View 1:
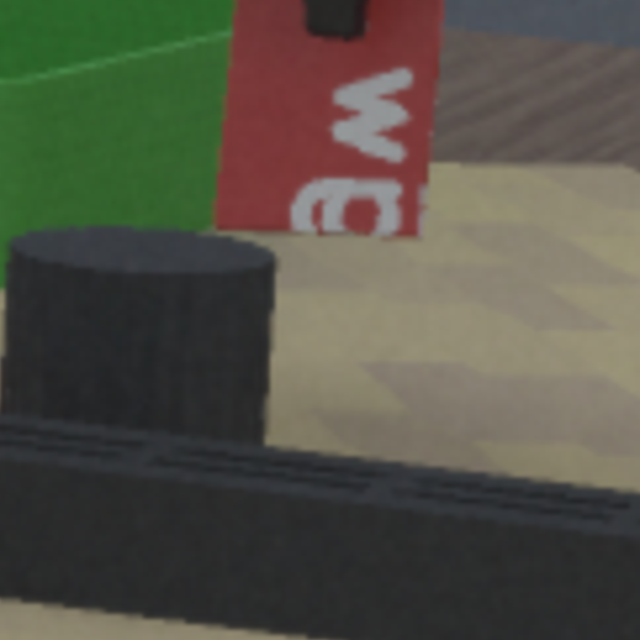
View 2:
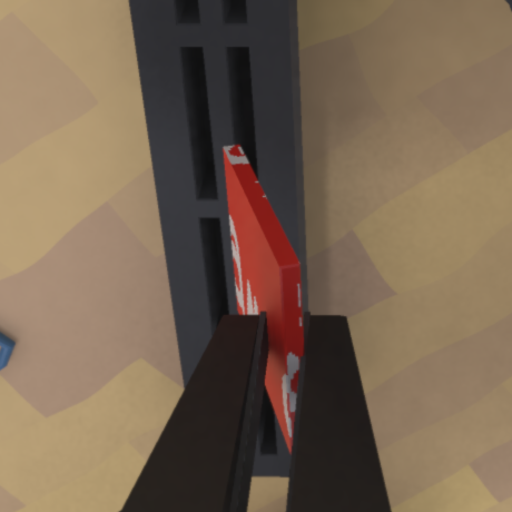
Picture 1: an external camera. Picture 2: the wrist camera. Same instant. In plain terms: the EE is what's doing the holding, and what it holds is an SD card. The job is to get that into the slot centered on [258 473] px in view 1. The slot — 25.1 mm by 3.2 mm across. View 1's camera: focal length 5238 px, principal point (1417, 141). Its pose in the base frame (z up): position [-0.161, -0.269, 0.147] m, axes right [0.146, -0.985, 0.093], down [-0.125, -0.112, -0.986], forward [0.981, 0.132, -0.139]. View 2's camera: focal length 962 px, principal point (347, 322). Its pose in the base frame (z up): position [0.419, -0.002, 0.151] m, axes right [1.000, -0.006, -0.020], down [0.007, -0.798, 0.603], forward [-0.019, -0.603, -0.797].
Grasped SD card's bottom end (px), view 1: (317, 233)
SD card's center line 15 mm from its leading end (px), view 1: (330, 104)
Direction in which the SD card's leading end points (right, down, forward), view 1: [-0.06, 0.98, -0.17]
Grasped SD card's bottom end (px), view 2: (238, 230)
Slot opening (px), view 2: (199, 127)
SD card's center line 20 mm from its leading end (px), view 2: (270, 307)
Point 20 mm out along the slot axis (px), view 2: (179, 192)
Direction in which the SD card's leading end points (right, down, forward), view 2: [-0.28, -0.52, 0.81]
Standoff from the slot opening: 26.6 mm
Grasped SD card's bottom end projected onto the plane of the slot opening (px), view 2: (257, 139)
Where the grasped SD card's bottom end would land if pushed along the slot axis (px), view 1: (302, 461)
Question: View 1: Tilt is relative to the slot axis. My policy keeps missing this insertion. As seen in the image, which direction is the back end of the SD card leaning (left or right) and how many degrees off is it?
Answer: Right, 2 degrees
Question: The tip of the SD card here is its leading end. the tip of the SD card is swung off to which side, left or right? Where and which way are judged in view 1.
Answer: left
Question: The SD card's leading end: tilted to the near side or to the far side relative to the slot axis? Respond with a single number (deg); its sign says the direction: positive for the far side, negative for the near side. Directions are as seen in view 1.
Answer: -18
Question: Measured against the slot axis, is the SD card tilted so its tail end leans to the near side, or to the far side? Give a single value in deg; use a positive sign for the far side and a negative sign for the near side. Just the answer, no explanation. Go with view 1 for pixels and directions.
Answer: 18
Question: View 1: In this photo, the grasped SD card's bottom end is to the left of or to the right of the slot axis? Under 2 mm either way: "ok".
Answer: Right
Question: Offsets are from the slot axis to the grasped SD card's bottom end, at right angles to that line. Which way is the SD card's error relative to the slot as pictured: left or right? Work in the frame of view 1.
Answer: Right
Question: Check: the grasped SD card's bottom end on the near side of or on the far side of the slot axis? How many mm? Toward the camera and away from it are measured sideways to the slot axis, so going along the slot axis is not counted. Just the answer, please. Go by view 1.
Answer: 7.5 mm to the far side
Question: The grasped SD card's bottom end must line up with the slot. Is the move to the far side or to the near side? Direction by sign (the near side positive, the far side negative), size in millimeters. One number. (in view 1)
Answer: 7.5
